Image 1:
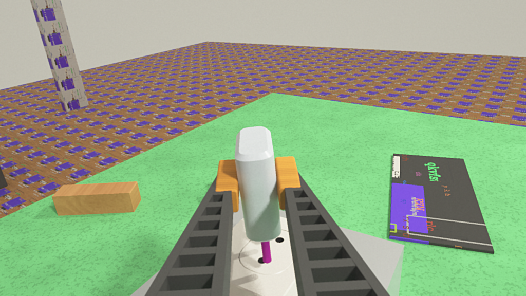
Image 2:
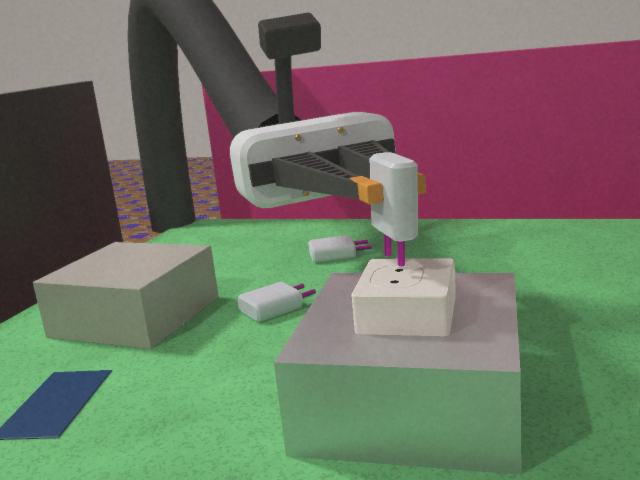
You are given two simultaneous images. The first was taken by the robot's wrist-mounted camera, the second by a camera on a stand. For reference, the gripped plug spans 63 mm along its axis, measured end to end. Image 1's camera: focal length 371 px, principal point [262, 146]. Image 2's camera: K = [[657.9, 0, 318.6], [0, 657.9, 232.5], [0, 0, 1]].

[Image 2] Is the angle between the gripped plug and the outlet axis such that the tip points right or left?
Left
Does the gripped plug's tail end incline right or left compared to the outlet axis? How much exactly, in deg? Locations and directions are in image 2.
Right, 3°
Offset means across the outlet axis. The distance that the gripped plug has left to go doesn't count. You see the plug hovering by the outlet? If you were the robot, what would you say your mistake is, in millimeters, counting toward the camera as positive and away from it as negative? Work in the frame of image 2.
-8 mm
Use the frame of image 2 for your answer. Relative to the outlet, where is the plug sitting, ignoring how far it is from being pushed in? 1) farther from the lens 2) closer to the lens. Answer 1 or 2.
1
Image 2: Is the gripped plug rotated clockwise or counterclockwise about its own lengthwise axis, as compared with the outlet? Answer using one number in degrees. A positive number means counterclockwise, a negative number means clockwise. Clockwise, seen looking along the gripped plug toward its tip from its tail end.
33
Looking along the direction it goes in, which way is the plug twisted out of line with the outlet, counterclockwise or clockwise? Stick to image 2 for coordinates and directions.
It's twisted 33° counterclockwise out of line.
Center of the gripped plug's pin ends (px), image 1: [266, 249]
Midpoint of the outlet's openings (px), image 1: [271, 249]
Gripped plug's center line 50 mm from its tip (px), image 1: [256, 163]
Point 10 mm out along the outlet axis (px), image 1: [270, 235]
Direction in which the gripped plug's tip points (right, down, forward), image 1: [0.10, 0.92, 0.38]
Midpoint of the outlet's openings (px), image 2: [396, 275]
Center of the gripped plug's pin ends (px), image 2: [394, 260]
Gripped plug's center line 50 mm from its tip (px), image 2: [393, 179]
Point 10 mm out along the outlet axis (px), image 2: [395, 260]
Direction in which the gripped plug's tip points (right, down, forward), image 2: [0.05, 0.95, 0.30]
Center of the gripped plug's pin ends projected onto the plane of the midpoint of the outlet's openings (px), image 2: [395, 271]
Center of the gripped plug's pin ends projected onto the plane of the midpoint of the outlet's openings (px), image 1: [267, 259]
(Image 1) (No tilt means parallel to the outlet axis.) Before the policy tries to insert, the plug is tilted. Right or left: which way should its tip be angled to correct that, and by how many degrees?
Left, 2 degrees
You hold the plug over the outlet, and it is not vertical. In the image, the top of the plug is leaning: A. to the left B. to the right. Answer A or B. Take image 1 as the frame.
A
